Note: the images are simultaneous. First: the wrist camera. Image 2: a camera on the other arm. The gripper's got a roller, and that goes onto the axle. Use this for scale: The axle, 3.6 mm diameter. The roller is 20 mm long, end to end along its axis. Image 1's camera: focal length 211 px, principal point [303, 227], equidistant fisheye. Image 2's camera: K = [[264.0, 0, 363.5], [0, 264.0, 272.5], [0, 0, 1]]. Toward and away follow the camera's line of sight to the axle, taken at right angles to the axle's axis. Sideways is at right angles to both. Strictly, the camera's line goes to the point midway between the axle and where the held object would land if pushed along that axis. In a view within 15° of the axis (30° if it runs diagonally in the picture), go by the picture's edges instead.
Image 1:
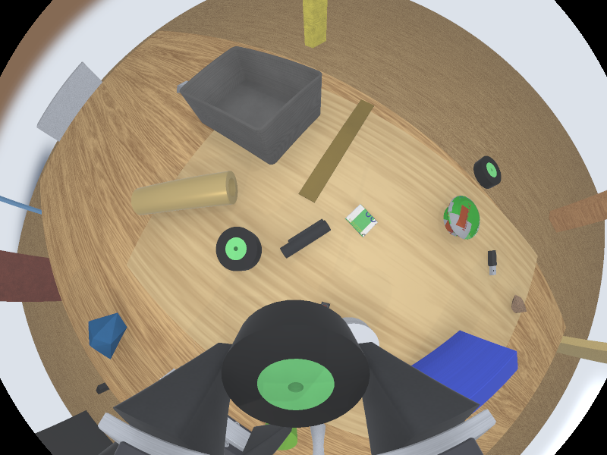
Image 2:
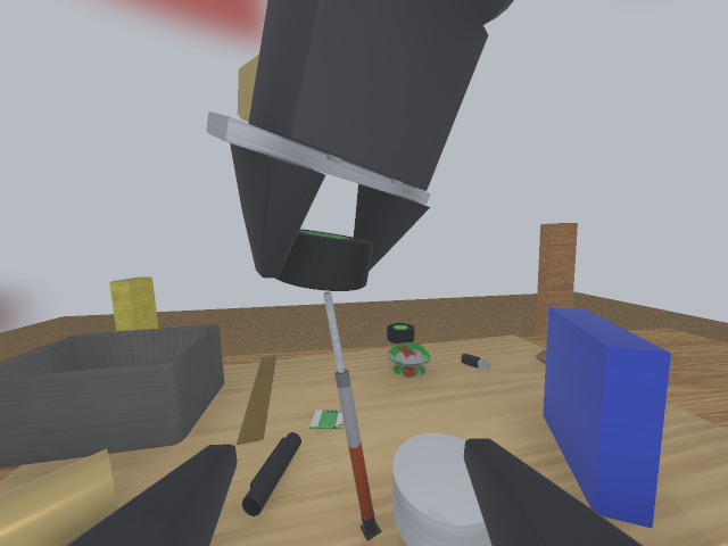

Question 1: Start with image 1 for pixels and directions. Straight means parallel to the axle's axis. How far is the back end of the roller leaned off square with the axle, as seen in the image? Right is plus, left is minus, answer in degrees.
17°
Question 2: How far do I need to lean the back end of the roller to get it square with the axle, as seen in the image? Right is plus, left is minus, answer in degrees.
-17°
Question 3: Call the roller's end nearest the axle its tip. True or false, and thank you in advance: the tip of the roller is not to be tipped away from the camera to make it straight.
False
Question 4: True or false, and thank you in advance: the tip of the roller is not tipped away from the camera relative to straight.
True
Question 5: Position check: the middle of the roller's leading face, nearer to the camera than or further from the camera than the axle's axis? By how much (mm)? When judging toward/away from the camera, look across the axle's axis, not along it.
nearer, 4 mm
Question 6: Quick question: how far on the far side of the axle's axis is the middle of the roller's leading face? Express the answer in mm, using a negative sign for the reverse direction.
-4
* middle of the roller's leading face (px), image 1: [295, 352]
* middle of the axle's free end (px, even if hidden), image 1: [298, 355]
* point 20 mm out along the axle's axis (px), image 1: [286, 376]
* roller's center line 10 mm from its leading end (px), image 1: [295, 368]
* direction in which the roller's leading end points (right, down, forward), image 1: [-0.04, 0.00, 1.00]
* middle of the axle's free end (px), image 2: [327, 292]
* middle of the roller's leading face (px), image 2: [319, 277]
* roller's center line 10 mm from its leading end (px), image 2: [322, 256]
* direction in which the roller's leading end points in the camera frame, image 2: [-0.16, 0.97, 0.18]
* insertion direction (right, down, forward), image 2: [0.15, 0.97, 0.18]
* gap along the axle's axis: 7 mm
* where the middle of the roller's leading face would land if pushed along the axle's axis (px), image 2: [322, 291]
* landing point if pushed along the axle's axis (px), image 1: [298, 346]
